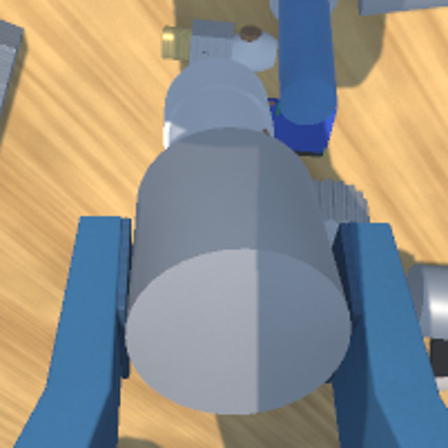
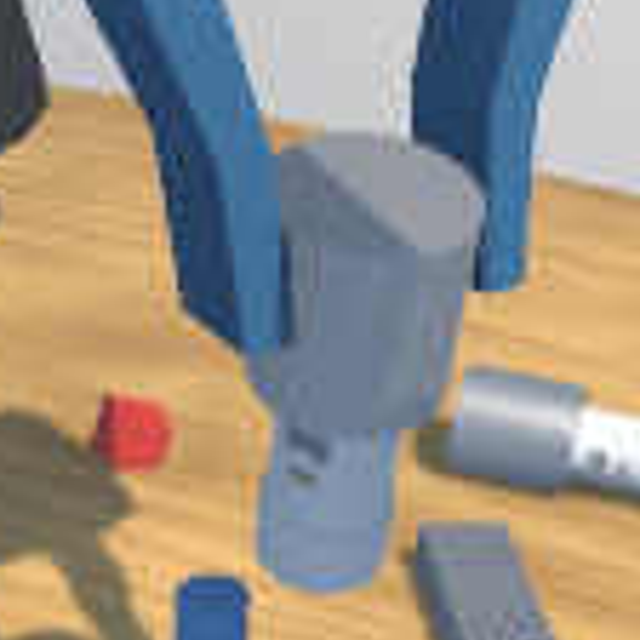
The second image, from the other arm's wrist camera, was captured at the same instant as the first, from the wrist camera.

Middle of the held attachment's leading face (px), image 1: (215, 107)
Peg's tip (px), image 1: (308, 102)
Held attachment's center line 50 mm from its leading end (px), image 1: (227, 237)
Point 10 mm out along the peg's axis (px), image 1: (309, 131)
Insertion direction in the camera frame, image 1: [0.10, -0.77, 0.64]
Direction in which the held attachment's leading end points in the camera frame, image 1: [0.02, -0.61, 0.79]
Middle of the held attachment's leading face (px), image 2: (319, 546)
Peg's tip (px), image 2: (212, 594)
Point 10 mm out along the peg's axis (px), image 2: (213, 546)
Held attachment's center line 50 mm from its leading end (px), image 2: (353, 325)
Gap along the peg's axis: 4.4 mm
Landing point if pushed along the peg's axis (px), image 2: (318, 566)
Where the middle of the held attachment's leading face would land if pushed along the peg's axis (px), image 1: (216, 95)

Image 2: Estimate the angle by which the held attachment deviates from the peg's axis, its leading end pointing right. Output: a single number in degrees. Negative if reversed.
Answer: -2.4

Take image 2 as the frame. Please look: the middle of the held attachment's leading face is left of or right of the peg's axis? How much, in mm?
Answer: Right, 17.9 mm

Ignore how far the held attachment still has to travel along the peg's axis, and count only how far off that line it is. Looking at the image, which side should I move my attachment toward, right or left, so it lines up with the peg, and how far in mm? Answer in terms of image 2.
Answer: Left, 17.9 mm

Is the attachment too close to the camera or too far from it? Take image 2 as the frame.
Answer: Too far

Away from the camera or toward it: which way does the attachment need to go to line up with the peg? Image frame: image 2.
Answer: toward

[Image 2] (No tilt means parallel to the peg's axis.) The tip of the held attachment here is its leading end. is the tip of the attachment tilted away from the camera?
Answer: yes

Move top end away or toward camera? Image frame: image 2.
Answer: away
